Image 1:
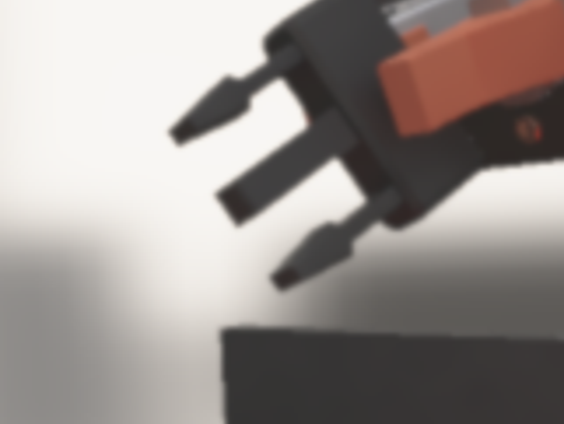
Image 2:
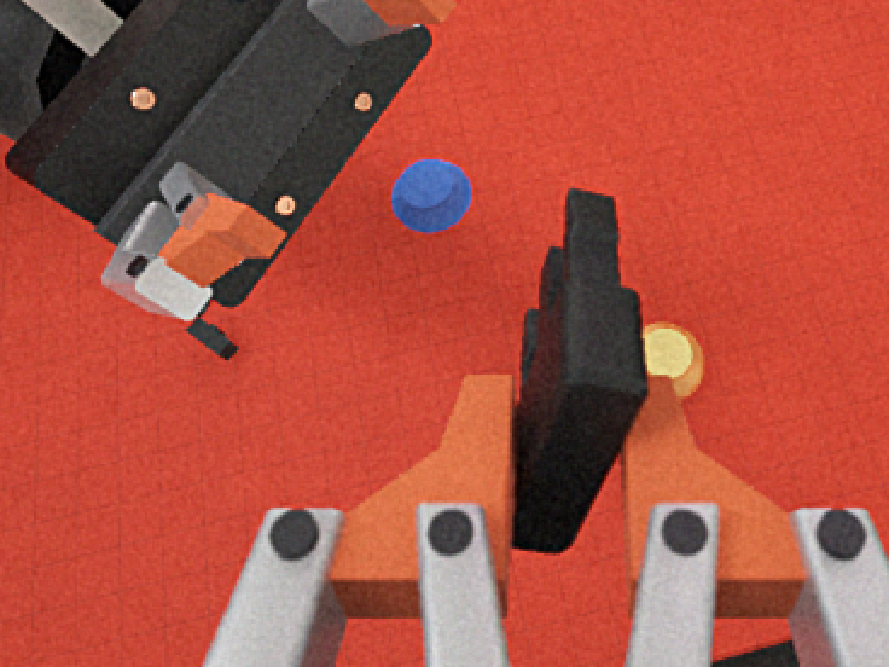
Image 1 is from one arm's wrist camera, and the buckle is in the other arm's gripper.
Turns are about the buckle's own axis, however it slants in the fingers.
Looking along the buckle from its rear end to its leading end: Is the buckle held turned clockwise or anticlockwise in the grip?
Clockwise

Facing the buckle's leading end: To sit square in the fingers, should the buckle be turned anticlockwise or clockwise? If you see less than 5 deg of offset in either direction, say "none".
Clockwise
